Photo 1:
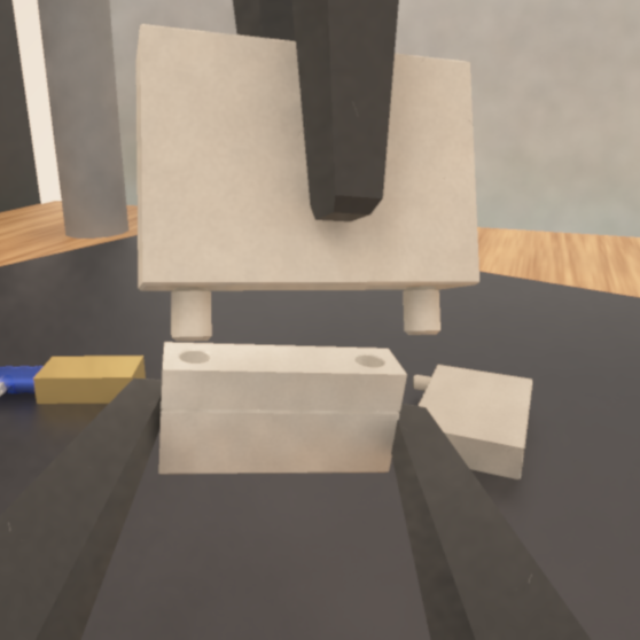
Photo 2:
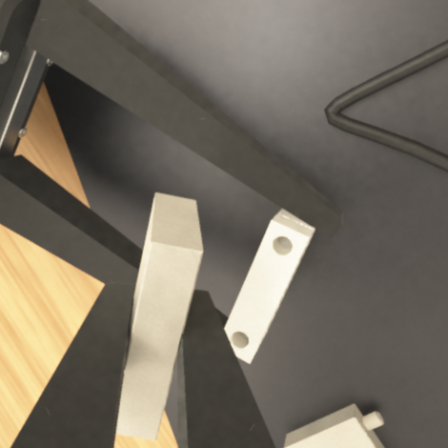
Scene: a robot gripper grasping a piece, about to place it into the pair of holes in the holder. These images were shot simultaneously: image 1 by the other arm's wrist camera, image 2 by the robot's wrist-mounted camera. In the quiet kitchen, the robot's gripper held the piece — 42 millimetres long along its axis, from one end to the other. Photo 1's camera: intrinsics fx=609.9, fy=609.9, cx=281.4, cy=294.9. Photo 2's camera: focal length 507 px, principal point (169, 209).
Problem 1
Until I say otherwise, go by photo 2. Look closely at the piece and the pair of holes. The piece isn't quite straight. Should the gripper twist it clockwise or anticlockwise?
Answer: clockwise
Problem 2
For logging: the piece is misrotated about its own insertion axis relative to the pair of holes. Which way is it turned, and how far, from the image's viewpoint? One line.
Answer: counterclockwise 7 degrees
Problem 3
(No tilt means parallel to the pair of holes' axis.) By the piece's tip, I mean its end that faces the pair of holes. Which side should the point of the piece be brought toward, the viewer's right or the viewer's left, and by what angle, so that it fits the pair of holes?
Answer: The viewer's right, 24°
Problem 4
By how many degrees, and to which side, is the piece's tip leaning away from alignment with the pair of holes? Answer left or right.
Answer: 24 degrees, left
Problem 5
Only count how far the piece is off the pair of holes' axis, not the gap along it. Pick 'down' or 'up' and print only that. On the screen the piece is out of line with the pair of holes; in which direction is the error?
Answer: up
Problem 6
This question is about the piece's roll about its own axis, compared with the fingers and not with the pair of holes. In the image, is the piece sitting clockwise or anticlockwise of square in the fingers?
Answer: clockwise
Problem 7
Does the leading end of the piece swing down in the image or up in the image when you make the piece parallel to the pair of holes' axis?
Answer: Down
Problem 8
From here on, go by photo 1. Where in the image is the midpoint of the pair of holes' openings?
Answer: (284, 358)
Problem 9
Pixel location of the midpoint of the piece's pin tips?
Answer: (313, 337)
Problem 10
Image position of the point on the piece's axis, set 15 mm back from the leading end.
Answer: (310, 237)
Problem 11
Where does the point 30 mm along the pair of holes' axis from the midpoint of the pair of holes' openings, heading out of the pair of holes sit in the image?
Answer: (300, 213)
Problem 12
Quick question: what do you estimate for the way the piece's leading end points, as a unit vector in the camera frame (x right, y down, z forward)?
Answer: [0.02, 1.00, -0.06]
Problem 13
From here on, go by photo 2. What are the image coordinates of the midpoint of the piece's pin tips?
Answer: (158, 266)
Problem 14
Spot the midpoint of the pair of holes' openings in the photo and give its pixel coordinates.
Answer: (260, 295)
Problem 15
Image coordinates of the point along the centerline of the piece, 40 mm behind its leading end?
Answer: (153, 343)
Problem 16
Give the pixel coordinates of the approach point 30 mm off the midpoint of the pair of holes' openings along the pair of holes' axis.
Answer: (232, 337)
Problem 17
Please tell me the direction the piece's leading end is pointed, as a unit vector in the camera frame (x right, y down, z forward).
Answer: [0.00, -0.33, 0.95]
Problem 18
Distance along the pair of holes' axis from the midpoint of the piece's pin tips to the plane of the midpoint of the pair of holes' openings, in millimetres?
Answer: 17.8 mm
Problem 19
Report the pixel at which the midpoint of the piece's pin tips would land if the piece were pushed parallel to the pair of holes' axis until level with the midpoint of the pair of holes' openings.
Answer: (181, 249)
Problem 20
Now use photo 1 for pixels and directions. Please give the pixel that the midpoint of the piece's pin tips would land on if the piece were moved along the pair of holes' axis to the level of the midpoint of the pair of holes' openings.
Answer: (300, 440)
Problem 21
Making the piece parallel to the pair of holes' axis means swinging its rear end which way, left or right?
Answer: Right
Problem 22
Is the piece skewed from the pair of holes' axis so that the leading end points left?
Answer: No
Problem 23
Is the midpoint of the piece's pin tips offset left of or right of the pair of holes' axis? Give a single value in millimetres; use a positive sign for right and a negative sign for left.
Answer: +4.6
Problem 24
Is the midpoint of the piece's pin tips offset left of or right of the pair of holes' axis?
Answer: Right
